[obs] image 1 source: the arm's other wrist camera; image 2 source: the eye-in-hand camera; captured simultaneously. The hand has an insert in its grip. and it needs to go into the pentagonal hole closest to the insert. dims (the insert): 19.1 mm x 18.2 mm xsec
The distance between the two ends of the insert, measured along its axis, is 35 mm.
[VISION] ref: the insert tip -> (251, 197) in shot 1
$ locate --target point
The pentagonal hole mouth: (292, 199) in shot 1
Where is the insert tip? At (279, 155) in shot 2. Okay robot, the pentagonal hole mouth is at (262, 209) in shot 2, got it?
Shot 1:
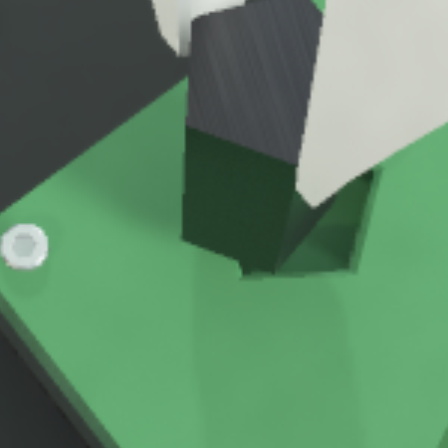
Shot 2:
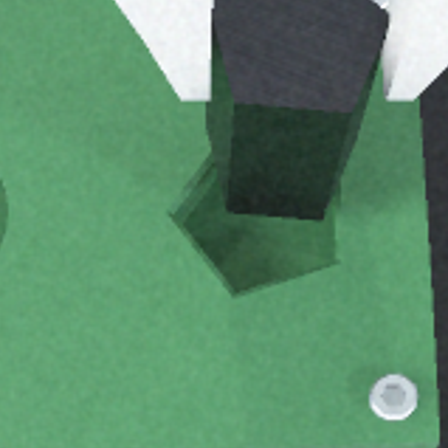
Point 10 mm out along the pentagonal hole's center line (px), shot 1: (300, 175)
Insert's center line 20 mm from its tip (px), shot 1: (261, 134)
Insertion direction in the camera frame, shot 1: [-0.02, 0.30, 0.95]
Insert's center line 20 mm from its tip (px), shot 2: (289, 92)
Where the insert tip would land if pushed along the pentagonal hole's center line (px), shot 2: (279, 170)
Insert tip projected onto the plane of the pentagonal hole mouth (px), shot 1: (248, 210)
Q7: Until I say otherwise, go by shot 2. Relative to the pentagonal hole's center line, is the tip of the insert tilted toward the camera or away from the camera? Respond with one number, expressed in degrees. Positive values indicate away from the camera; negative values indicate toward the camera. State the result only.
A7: 2
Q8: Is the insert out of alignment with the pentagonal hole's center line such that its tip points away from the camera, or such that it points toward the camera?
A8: Away
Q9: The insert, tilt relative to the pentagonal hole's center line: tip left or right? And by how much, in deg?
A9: 3° left
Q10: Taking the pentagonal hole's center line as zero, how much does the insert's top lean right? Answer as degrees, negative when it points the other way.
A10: 3
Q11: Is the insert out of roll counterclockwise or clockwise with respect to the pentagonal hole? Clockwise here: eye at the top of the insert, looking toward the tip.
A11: Clockwise
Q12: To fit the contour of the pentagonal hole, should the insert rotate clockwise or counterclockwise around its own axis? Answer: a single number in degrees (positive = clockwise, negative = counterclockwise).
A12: -24
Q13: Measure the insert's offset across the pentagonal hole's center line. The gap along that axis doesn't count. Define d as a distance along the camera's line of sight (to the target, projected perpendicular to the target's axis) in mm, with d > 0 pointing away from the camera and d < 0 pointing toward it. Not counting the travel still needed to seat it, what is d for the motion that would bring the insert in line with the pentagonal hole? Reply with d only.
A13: -5
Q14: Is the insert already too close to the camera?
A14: No
